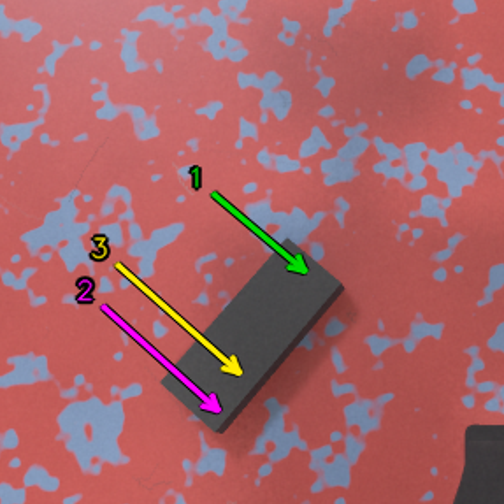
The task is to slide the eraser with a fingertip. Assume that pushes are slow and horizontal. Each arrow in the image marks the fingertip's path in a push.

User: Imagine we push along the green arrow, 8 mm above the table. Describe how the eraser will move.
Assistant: It slides, and turns clockwise by about 30° (seen from above).
